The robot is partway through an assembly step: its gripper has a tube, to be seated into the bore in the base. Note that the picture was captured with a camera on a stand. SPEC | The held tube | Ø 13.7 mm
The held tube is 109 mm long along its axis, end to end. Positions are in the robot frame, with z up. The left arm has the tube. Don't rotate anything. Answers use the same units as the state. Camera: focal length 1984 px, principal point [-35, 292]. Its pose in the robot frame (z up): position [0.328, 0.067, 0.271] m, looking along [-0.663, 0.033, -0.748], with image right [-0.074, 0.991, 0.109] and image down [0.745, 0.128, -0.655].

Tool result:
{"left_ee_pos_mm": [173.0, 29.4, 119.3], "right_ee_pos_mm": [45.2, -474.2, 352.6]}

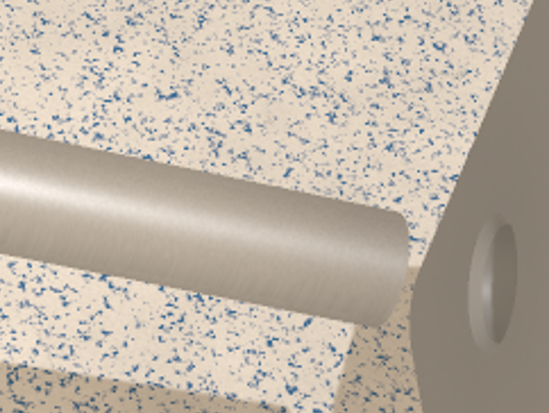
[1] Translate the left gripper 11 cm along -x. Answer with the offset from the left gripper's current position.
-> [-110.0, 0.0, 0.0]
